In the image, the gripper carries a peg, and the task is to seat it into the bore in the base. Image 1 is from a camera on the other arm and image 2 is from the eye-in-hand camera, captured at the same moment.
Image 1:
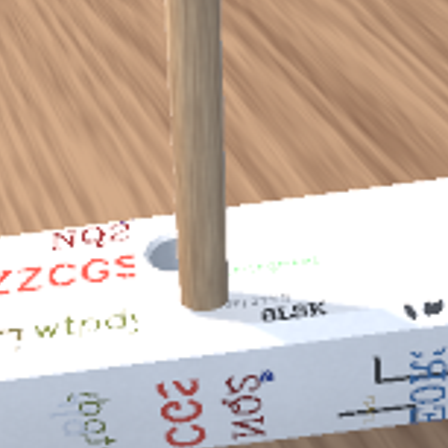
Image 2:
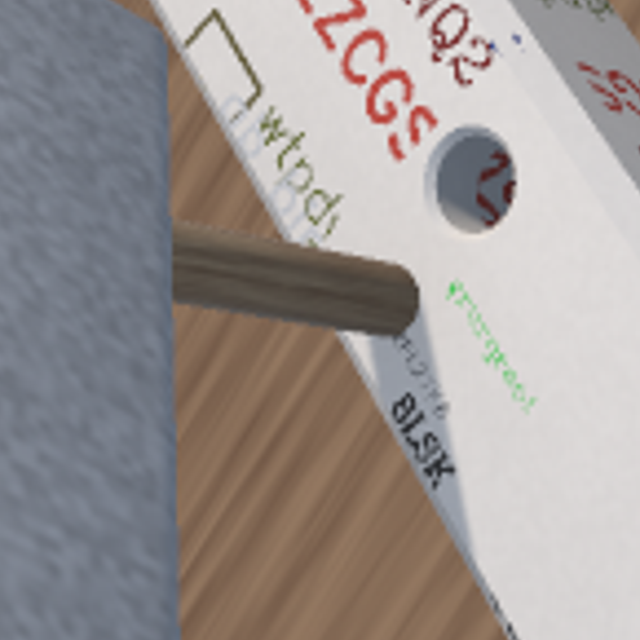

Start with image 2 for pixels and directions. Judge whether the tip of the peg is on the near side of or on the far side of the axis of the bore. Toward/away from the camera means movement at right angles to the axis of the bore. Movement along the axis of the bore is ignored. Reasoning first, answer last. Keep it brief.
Image 2: tip at (387, 300), bore at (469, 183)
Image 1: tip at (204, 298), bore at (178, 250)
Let g be the gap along the axis, d the offset away from image 2's camera, and s the offset downward in image 2
s ≈ 8.5 mm
In image 2 it looks 4.1 mm out along the axis: 0.63 g + 0.78 d - 0.03 s = 4.1
In image 1 it looks -5.3 mm out along the axis: 0.81 g - 0.4 d - 0.43 s = -5.3
Solving: g = 0.5 mm, d = 5.2 mm
Final answer: Far side
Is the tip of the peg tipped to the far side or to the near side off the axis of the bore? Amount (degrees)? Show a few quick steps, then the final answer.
Tip at (387, 300)
20 mm back along its center line: (212, 267)
If it were straight, that would be at (176, 271)
The difference has a component of 32.4 px to the near side
At about 11.63 px/mm, that's 32.4 / 11.63 = 2.8 mm
Its tail end leans asin(2.8 / 20) = 8° that way, so its tip points to the far side
Final answer: Far side, 8°
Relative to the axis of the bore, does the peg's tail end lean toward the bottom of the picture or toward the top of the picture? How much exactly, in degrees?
Up, 2°
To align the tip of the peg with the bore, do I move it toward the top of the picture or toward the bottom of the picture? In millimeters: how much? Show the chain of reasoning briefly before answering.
Tip at (387, 300), bore at (469, 183)
Gap along the axis ≈ 0.5 mm
Pushed straight in, it lands at (392, 300)
Its miss has a component of 128.0 px toward the bottom of the picture
Scale that way ≈ 15.07 px/mm
Offset = 128.0 / 15.07 = 8.5 mm
Final answer: Up, 8.5 mm
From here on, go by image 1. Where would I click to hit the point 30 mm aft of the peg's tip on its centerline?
(193, 17)
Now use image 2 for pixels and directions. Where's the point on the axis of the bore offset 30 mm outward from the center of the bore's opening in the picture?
(145, 125)
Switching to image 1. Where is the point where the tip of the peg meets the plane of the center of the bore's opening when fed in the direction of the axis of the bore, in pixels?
(204, 302)
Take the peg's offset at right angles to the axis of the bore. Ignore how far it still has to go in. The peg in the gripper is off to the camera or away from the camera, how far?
To the camera, 9.7 mm.
